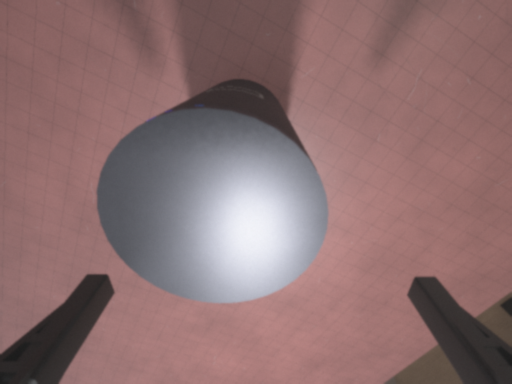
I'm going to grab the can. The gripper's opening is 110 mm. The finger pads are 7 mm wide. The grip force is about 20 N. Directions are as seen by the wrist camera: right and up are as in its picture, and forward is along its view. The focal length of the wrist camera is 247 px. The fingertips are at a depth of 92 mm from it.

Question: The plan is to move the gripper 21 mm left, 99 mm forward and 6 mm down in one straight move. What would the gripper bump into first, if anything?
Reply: The can

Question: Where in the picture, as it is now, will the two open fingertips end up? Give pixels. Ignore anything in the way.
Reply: [160, 243] and [302, 244]

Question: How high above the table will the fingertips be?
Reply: 31 mm
